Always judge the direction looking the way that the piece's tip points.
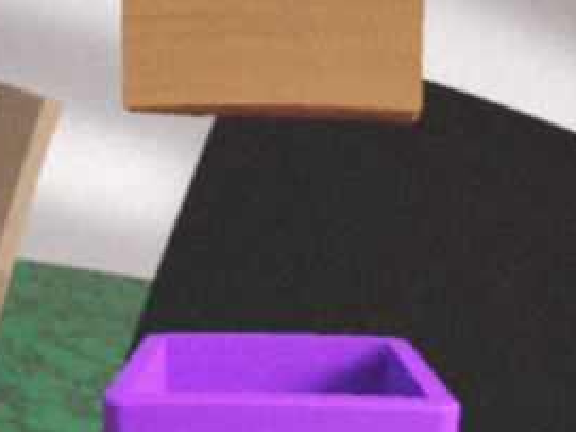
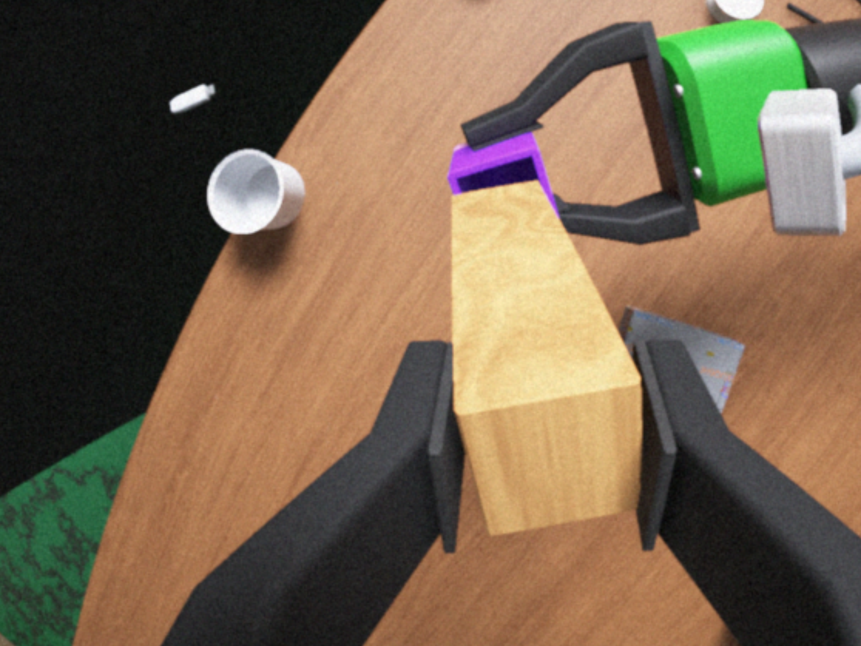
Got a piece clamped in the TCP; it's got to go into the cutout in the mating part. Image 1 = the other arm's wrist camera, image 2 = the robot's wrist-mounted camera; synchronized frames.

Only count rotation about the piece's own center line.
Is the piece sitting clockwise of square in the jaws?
No
